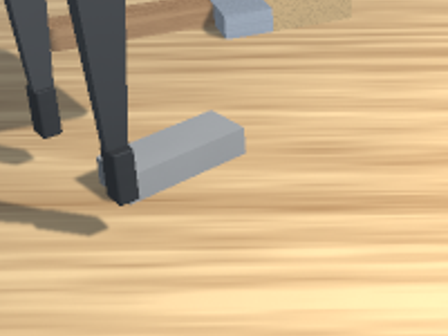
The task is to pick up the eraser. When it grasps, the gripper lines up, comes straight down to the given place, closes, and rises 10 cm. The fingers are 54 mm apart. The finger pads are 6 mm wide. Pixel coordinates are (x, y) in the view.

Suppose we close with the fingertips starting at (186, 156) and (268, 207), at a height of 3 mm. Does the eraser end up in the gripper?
No.
